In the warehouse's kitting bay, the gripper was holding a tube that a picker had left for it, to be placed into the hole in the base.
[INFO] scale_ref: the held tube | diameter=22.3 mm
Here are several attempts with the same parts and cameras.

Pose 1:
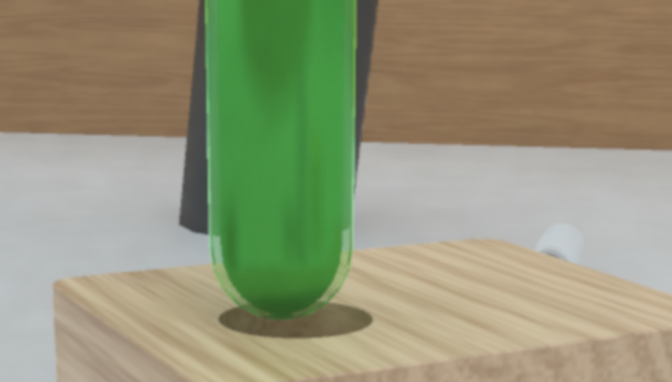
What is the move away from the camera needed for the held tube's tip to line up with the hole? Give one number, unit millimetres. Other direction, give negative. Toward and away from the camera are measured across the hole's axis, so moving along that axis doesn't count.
-0.4
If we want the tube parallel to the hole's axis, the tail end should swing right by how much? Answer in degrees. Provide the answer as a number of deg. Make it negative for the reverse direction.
0
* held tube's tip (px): [281, 316]

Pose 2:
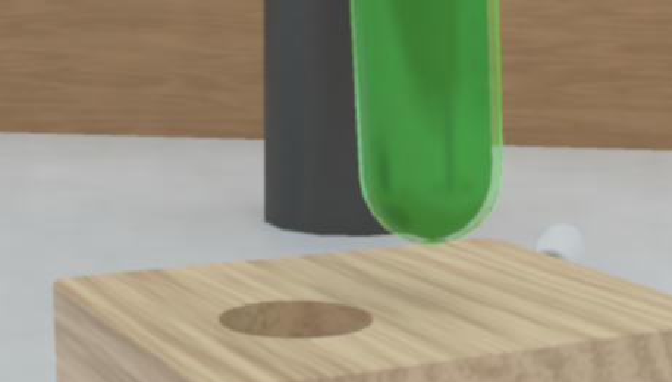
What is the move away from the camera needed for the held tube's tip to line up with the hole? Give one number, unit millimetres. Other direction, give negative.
-4.8
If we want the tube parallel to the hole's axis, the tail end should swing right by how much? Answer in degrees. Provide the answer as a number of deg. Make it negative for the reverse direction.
4
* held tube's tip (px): [434, 242]

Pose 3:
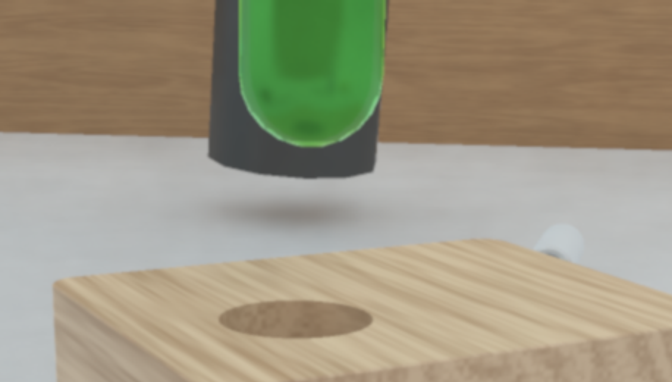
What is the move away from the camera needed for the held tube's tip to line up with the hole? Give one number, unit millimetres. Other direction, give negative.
-6.2
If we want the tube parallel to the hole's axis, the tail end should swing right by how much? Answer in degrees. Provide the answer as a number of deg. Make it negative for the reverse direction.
0
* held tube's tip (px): [310, 145]

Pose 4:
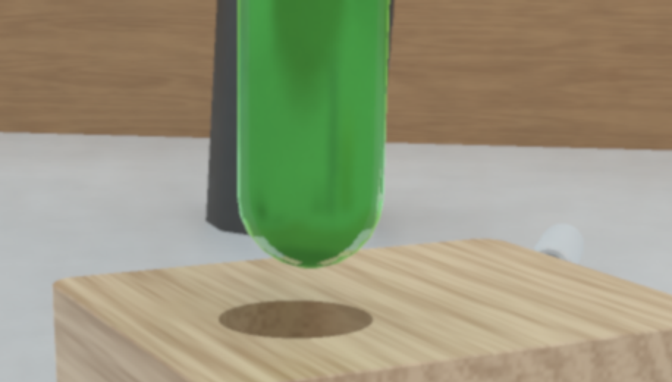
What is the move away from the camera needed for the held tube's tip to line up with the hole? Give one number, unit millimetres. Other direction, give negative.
1.4
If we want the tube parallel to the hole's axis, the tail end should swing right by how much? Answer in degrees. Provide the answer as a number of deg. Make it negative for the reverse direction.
0
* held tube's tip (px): [309, 265]

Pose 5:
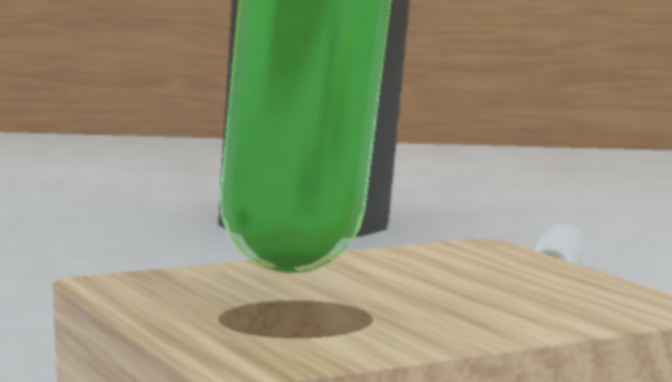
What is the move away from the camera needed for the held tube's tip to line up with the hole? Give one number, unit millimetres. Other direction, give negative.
-0.6
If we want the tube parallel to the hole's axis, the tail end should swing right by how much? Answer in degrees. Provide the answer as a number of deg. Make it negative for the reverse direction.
-6
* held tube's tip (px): [284, 270]

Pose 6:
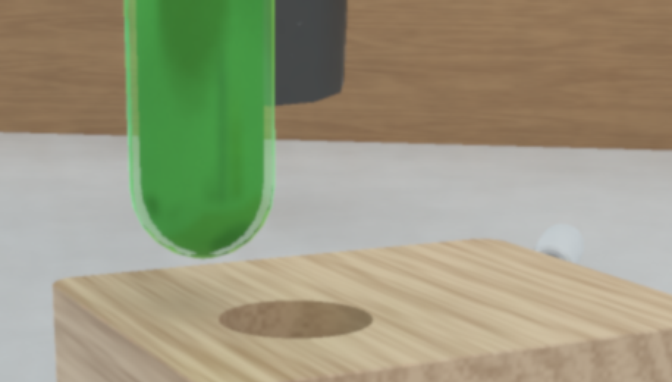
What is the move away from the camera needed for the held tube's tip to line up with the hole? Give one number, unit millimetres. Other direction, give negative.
-1.6
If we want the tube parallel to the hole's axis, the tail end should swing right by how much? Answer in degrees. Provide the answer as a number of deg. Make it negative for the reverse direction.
0
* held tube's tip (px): [203, 256]

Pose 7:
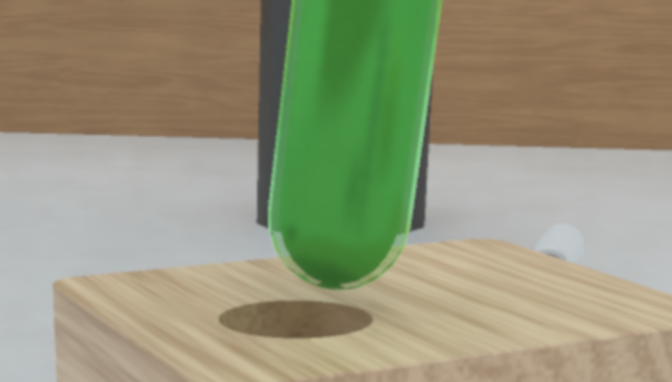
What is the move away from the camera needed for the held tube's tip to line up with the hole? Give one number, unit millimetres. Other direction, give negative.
-3.3
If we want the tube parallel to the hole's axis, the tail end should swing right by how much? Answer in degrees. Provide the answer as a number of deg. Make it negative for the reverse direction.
-7
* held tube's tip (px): [330, 286]

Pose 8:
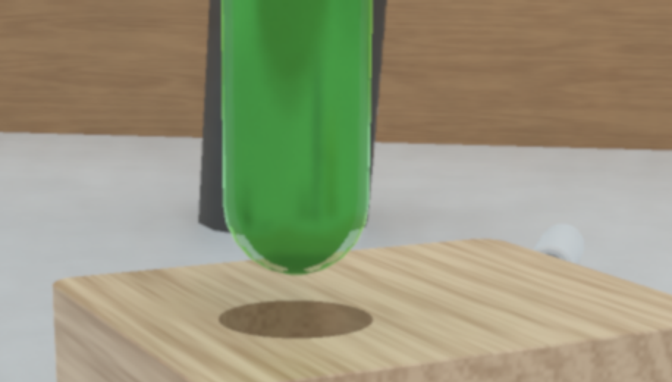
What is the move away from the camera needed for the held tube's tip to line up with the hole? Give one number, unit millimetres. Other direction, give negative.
0.0
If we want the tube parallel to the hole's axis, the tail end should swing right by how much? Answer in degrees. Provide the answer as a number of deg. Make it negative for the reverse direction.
0
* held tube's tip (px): [296, 272]
